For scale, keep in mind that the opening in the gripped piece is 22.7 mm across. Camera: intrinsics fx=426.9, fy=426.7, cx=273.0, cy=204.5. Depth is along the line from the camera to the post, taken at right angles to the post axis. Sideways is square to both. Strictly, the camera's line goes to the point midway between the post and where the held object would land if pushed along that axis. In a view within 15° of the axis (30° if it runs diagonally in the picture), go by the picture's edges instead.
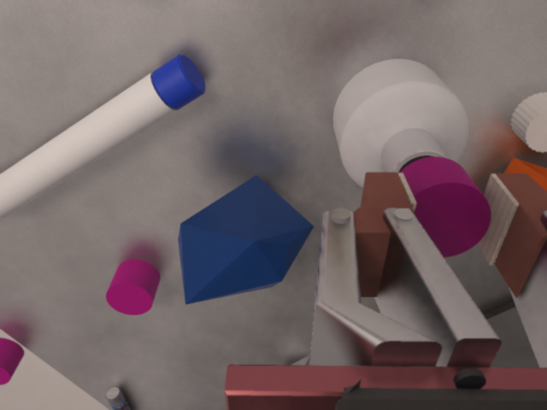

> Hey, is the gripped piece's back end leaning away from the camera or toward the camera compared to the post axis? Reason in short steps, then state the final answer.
If it were straight, the gripped piece would be seen about 38° from end-on
It's seen about 30° from end-on
Its back end leans 38 - 30 = 8° toward the camera, so its leading end points away from the camera
Answer: toward
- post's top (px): (421, 177)
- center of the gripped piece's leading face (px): (429, 192)
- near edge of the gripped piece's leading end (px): (413, 161)
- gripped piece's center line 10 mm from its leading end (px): (437, 206)
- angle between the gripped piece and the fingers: 8 deg
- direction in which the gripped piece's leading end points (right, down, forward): [0.09, -0.48, 0.87]
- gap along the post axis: 9.7 mm
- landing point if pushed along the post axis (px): (421, 176)
